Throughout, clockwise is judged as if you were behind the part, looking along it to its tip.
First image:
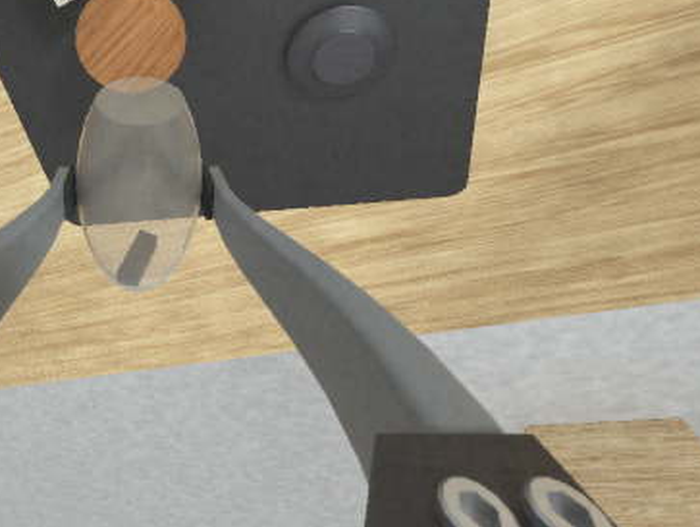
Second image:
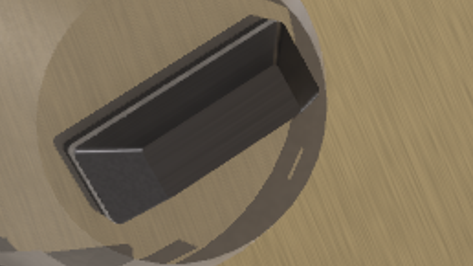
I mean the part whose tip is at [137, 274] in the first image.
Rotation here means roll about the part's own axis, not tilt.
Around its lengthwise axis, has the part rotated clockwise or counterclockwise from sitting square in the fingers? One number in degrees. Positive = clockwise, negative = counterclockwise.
24
